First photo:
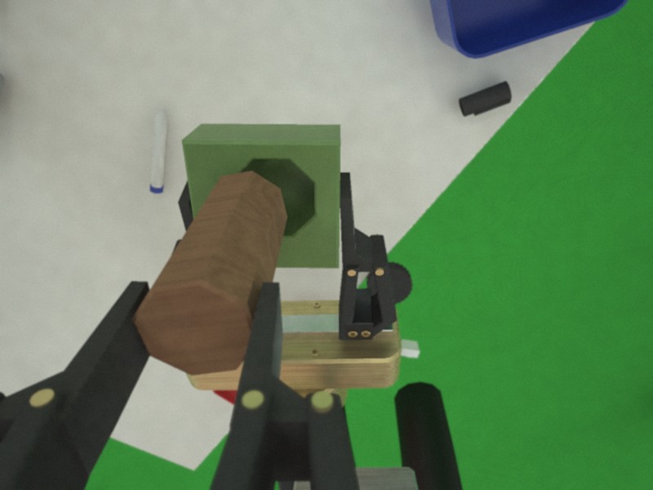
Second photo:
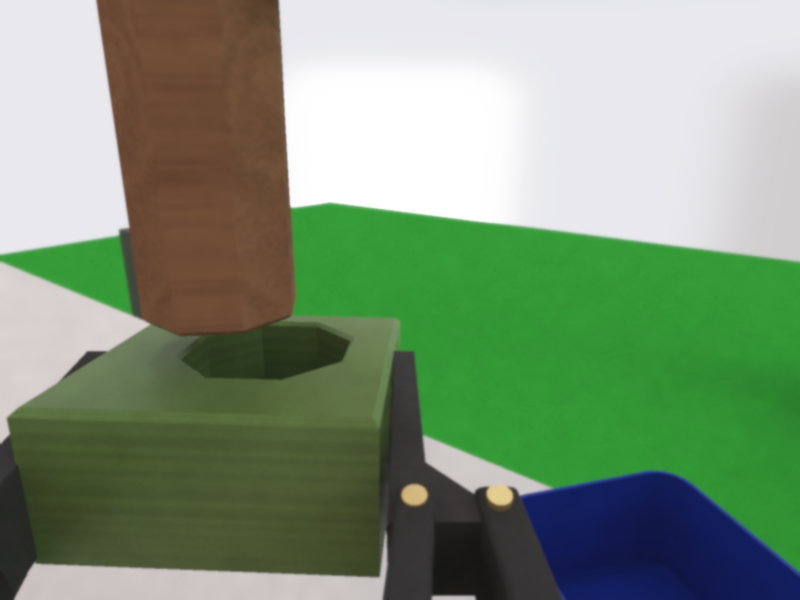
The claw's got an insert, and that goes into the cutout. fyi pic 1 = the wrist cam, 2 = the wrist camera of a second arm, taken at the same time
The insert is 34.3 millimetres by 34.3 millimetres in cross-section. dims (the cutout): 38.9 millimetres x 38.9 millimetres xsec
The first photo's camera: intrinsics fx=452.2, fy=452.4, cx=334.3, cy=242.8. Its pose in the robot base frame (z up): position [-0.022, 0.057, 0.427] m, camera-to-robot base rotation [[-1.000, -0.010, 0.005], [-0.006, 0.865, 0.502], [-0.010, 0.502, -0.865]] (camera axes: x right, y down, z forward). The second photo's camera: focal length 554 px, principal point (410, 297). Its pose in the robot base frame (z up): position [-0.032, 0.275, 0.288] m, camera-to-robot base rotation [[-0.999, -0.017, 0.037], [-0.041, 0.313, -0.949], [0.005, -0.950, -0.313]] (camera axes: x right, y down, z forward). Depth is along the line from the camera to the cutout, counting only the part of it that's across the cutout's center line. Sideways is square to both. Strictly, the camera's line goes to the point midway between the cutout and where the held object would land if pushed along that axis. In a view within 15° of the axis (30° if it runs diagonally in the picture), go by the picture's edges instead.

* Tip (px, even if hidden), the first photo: (247, 207)
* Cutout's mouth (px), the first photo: (273, 199)
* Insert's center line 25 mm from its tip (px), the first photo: (236, 233)
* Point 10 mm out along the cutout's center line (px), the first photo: (270, 207)
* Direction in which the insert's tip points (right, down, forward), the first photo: [0.01, -0.49, 0.87]
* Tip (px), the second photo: (224, 312)
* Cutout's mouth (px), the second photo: (269, 346)
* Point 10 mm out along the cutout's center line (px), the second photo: (267, 308)
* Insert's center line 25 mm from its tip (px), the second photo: (214, 211)
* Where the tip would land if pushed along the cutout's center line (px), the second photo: (227, 345)
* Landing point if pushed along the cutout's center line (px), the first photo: (250, 200)
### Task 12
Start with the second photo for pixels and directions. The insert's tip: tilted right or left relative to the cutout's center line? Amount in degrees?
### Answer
1° right
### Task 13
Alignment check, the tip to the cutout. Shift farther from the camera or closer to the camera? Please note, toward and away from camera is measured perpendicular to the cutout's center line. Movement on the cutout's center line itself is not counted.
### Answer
Closer
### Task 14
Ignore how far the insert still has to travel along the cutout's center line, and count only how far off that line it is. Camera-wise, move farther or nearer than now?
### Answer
Nearer
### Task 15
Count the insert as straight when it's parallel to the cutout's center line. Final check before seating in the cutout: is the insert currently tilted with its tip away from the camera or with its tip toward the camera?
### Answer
It is tilted with its tip 2° away from the camera.
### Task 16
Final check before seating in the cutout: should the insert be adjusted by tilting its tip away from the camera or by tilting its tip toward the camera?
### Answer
It should be adjusted by tilting its tip 2° toward the camera.
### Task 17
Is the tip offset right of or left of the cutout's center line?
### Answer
Left
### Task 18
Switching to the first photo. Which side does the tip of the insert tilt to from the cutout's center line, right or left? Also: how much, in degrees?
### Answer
1° left
